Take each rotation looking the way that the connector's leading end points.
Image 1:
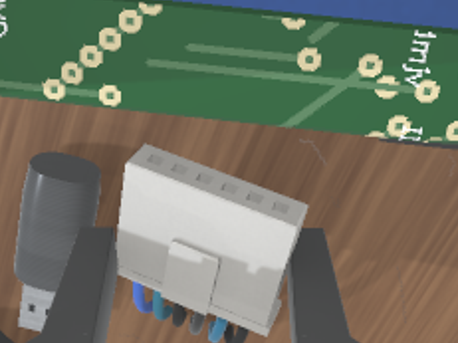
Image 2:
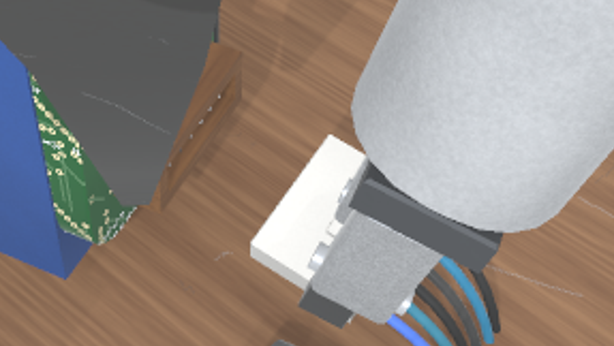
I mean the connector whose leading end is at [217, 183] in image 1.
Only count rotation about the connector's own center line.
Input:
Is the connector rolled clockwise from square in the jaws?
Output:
No
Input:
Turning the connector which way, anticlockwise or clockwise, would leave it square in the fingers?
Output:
Clockwise
